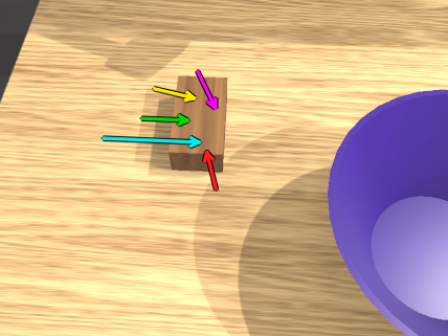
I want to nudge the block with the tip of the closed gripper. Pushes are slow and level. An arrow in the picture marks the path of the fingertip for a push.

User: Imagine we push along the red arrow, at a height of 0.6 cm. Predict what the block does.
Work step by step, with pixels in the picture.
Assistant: The push goes from [216, 189] to [206, 152].
In the picture, it goes mostly up.
The center of mass is at [200, 123].
The push's line passes through the center of mass.
Pushing up, through the center of mass, slides it with almost no turn.
Answer: It slides along with almost no turn.
